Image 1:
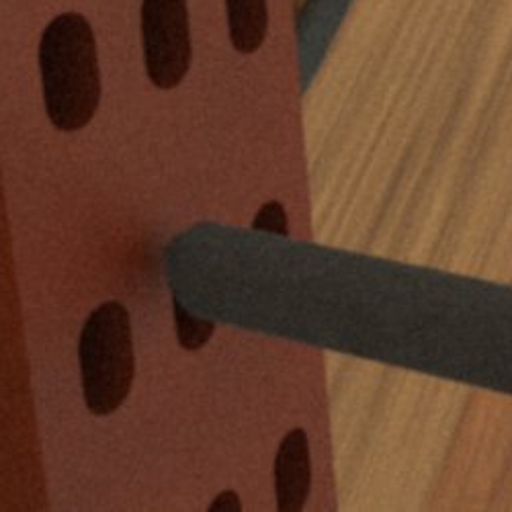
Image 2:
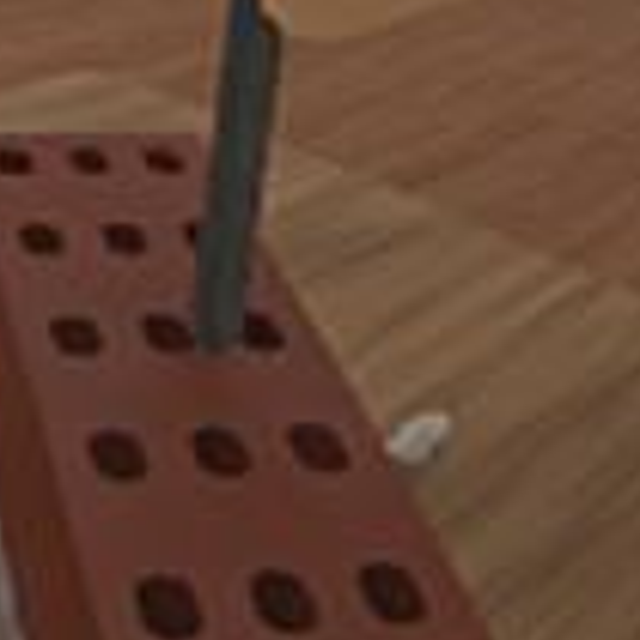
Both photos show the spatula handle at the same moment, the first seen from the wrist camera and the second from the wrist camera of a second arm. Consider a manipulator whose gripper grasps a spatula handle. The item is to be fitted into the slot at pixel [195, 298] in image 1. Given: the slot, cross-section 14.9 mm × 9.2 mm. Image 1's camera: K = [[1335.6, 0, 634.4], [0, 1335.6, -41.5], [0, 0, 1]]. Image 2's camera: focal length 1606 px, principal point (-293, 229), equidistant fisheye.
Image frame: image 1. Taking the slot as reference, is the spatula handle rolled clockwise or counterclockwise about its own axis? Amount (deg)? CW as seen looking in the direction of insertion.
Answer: 4° counterclockwise
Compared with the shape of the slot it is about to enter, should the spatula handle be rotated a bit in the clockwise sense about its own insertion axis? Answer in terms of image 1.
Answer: Yes
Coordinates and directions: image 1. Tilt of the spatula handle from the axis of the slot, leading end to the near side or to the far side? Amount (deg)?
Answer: 0°
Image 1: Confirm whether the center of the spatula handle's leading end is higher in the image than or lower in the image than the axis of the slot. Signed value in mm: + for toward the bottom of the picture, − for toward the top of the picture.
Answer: -4.2
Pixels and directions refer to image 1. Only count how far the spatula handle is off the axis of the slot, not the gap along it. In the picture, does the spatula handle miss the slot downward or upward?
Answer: It misses upward in the picture.
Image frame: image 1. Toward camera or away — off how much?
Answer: 9.0 mm toward the camera.
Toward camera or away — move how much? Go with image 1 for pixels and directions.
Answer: 9.0 mm away from the camera.
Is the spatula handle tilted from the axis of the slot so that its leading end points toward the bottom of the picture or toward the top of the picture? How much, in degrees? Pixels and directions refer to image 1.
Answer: 3° up
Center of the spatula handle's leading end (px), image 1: (177, 262)
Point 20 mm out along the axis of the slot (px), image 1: (318, 319)
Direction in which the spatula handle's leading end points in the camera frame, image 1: [-0.92, -0.10, 0.37]
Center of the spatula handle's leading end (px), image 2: (210, 343)
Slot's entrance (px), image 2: (168, 333)
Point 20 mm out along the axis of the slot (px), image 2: (180, 235)
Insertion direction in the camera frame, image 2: [0.03, 0.89, 0.45]
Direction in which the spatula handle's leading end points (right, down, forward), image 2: [-0.01, 0.91, 0.41]
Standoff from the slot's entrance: 2.6 mm
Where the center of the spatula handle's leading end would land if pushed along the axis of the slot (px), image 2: (208, 356)
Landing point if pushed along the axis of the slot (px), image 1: (161, 260)
